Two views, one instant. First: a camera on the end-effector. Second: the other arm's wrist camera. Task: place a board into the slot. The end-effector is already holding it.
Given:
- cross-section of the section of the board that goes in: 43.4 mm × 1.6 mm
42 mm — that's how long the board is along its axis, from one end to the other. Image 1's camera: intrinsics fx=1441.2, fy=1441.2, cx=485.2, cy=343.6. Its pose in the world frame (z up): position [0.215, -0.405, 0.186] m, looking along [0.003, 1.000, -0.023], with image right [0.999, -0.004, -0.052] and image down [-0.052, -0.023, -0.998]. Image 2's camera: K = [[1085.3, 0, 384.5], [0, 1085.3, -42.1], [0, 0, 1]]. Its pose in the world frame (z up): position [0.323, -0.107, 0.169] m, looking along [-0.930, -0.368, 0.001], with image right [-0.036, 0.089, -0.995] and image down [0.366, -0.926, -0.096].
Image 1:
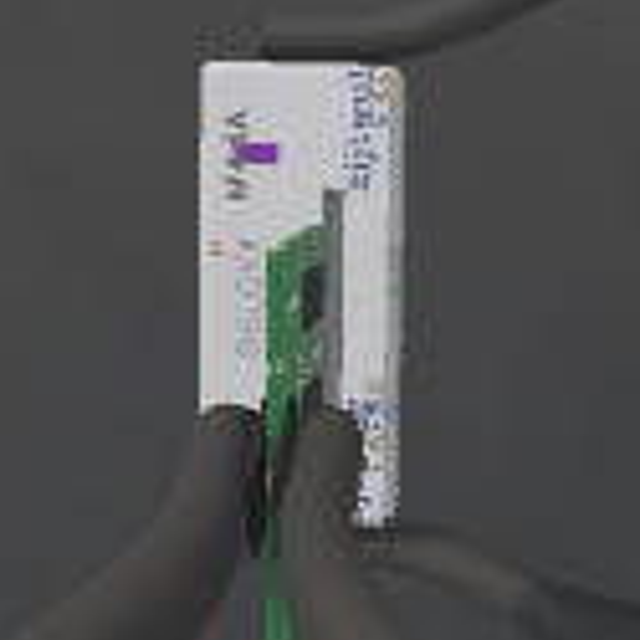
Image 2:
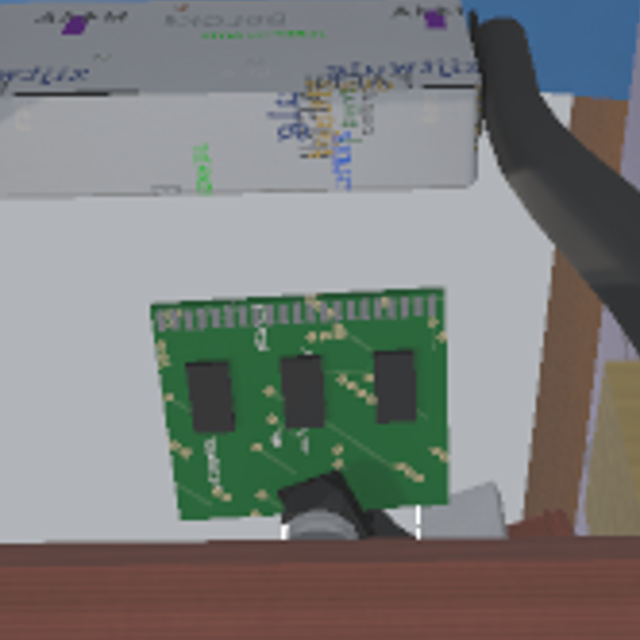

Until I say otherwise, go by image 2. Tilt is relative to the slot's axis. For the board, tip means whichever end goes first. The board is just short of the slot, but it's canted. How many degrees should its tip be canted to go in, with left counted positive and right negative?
-2.1°
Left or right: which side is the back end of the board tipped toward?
Right
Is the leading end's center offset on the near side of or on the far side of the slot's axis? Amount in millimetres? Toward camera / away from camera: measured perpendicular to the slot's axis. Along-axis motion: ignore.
near side, 0.5 mm
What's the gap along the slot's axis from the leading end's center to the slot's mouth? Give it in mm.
23.4 mm
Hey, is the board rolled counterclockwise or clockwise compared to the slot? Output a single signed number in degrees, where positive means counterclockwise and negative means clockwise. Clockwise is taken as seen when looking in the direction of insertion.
0.1
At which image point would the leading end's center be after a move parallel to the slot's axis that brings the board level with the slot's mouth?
[293, 161]
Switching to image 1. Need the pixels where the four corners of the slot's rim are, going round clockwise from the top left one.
[323, 188], [344, 188], [340, 488], [319, 487]
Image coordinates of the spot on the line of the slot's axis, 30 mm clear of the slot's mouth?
[309, 365]
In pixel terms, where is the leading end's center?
[316, 387]
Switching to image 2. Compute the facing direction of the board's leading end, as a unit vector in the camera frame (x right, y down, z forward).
[-0.04, -0.93, -0.37]
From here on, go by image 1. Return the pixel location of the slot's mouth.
[331, 340]
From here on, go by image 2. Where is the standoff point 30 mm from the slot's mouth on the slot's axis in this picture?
[273, 333]
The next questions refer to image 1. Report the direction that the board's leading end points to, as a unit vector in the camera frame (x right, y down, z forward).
[-0.01, -0.15, 0.99]
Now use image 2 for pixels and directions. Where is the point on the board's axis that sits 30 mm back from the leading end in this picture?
[310, 452]
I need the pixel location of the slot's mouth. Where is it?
[265, 160]
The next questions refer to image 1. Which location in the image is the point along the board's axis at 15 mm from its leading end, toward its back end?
[303, 409]
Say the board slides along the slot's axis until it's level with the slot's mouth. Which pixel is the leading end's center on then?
[333, 365]
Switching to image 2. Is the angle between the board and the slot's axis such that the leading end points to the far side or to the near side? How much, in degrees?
far side, 0.3°
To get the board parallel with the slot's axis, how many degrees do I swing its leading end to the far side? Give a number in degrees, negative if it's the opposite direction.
-0.3
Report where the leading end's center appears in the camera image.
[298, 297]
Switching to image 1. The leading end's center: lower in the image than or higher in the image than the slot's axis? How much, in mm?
lower, 3.8 mm
